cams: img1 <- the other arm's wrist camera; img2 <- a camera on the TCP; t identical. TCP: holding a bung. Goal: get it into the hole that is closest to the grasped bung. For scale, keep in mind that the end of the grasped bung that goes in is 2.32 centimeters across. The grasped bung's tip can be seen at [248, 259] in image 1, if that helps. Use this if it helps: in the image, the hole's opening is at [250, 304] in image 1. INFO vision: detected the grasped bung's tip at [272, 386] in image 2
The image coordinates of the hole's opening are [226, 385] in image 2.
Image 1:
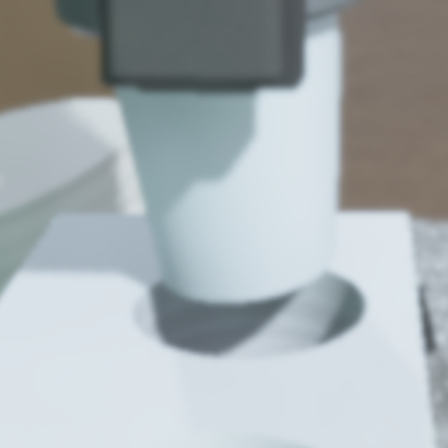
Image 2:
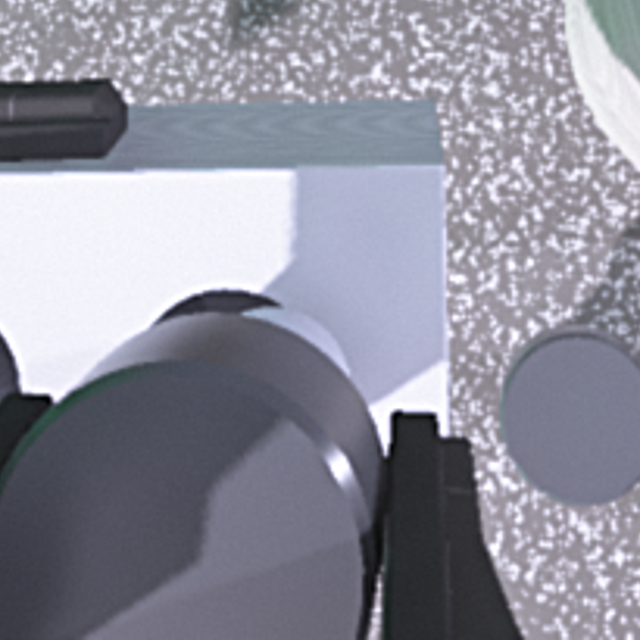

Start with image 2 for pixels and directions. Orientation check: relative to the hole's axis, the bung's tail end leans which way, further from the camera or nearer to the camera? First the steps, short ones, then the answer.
If it were straight, the bung would be seen about 24° from end-on
It's seen about 21° from end-on
Its tail end leans 24 - 21 = 3° nearer to the camera, so its tip points further from the camera
=> nearer

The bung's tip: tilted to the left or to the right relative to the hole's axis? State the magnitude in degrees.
right, 5°

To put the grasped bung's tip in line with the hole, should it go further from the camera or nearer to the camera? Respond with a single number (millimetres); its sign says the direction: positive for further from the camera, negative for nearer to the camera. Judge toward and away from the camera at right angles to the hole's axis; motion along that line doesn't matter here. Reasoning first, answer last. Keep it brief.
Image 2: tip at [272, 386], hole at [226, 385]
Image 1: tip at [248, 259], hole at [250, 304]
Let g be the gap along the axis, d the offset away from image 2's camera, and s the offset to the right in image 2
s ≈ 5.3 mm
In image 2 it looks -1.6 mm out along the axis: 0.41 g + 0.91 d - 0.04 s = -1.6
In image 1 it looks 4.5 mm out along the axis: 0.92 g - 0.16 d + 0.36 s = 4.5
Solving: g = 2.4 mm, d = -2.6 mm
=> +2.6

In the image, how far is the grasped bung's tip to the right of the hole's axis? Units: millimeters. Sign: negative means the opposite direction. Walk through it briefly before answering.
Tip at [272, 386], hole at [226, 385]
Gap along the axis ≈ 2.4 mm
Pushed straight in, it lands at [275, 378]
Its miss has a component of 44.1 px to the right
Scale that way ≈ 8.32 px/mm
Offset = 44.1 / 8.32 = 5.3 mm
=> +5.3

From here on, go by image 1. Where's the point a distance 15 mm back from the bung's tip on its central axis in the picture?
[233, 123]

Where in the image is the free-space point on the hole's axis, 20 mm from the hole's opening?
[249, 109]

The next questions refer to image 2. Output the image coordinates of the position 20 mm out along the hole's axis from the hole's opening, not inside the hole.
[195, 469]

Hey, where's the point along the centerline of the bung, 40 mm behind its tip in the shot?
[185, 550]

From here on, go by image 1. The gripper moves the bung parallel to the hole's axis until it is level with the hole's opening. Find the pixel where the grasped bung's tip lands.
[248, 281]
